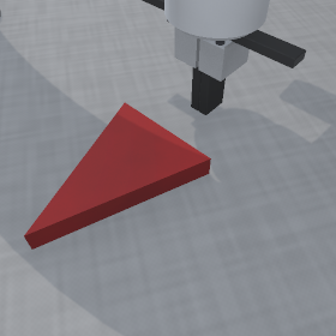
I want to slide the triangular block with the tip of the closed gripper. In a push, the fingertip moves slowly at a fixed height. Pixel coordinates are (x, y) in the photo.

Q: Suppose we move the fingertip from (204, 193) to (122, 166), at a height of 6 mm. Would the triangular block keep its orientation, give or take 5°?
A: No.
